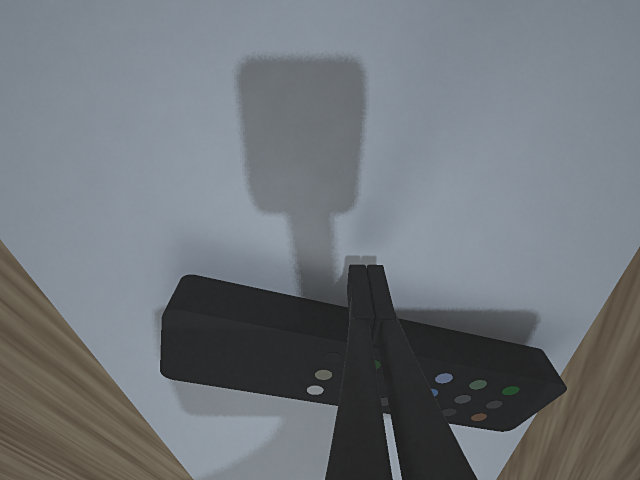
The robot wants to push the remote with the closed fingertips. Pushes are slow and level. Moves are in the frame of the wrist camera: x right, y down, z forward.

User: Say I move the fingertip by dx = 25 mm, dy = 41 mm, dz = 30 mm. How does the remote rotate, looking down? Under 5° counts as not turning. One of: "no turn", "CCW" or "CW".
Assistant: CW
